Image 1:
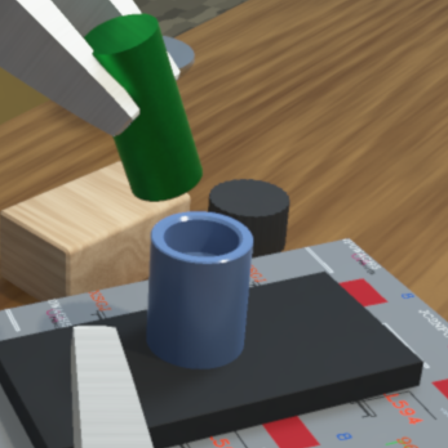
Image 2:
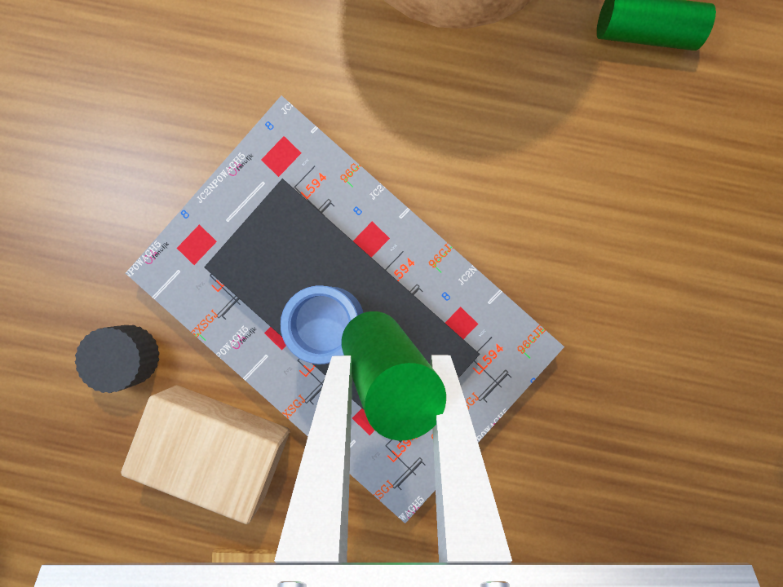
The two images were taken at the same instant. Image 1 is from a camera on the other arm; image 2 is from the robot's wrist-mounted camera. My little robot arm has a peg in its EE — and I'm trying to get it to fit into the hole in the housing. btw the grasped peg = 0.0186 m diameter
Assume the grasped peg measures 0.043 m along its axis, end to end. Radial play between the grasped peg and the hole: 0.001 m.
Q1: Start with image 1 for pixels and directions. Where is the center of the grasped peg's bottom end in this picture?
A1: (166, 179)
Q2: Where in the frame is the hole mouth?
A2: (201, 235)
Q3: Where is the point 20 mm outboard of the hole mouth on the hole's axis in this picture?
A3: (205, 171)
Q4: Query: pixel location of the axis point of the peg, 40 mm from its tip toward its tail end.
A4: (122, 43)
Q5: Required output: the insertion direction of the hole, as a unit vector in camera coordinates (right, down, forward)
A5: [0.04, 0.88, 0.48]
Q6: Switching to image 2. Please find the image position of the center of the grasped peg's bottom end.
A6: (372, 341)
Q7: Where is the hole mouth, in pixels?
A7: (319, 325)
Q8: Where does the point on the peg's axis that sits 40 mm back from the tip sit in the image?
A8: (403, 397)
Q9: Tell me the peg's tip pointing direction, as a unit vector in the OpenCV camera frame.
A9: [-0.20, -0.24, 0.95]
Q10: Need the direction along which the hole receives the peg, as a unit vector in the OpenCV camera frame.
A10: [0.02, -0.01, 1.00]
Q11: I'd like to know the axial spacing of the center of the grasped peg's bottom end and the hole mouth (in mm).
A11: 25.9 mm
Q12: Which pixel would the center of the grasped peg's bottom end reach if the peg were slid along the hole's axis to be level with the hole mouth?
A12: (374, 334)
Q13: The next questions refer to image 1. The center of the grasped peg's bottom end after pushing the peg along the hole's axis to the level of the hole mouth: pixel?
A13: (162, 266)
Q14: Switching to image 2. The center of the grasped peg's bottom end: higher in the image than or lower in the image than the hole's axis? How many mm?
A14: Lower, 3.2 mm
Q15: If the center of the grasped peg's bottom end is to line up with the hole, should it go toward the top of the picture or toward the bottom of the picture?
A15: Up
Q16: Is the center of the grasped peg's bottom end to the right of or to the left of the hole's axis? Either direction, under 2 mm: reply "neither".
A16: Right
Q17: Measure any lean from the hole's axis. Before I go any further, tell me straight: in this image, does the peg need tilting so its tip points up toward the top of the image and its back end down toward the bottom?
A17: No
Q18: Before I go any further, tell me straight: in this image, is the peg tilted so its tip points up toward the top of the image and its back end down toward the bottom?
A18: Yes
